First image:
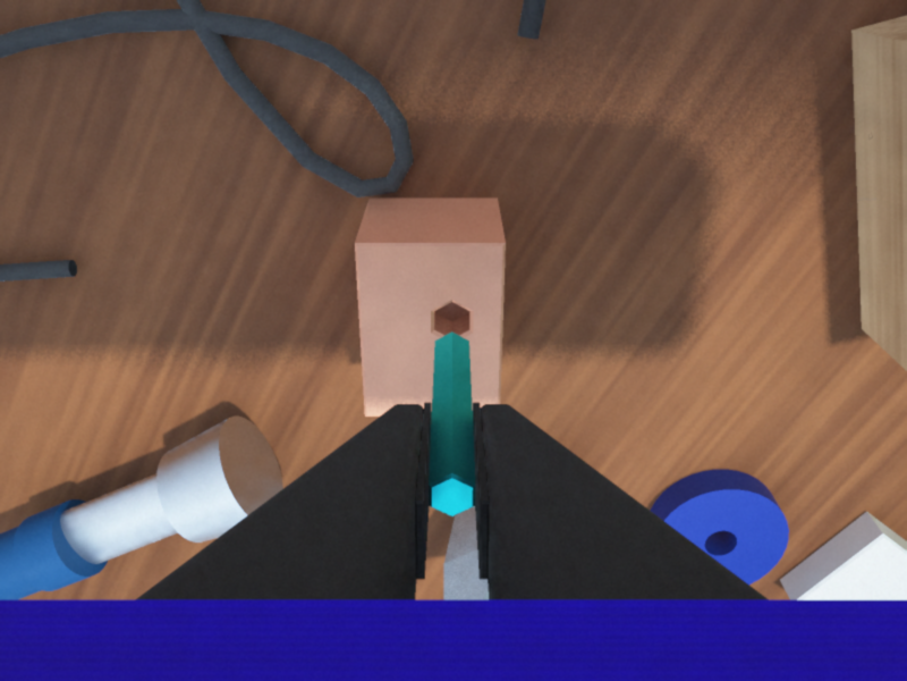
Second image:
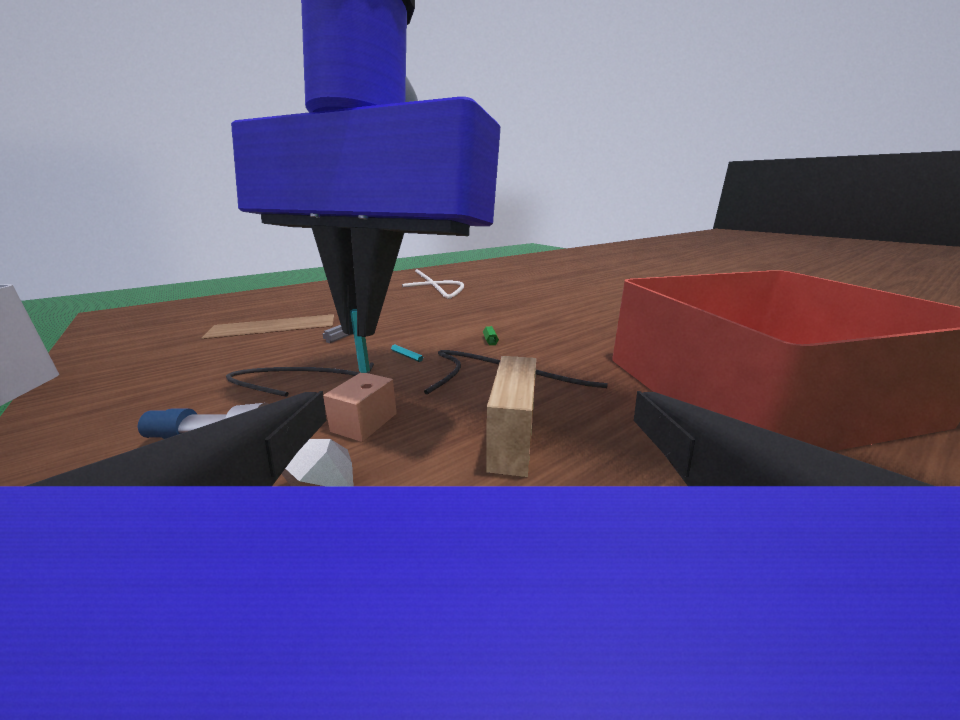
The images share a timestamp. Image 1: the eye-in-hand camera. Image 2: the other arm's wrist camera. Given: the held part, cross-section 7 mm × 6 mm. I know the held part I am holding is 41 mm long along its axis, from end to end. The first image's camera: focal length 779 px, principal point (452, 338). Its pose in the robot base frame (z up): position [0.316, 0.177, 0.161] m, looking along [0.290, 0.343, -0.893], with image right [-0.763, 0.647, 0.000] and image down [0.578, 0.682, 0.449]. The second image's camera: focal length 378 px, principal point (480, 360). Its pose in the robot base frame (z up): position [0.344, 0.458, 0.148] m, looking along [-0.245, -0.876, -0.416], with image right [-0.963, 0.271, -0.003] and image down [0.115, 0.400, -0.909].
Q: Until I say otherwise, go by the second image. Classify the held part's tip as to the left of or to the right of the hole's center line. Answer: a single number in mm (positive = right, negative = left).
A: 0.0
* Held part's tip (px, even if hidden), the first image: (452, 348)
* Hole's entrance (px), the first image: (452, 322)
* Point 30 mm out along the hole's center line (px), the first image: (452, 406)
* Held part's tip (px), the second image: (364, 371)
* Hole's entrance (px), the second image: (366, 385)
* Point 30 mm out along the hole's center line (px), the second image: (360, 343)
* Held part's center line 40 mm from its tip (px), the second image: (356, 312)
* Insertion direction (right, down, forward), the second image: [0.00, 0.91, 0.42]
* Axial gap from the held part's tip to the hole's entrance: 10.8 mm
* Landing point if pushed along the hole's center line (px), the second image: (366, 385)
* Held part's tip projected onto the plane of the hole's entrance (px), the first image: (452, 322)
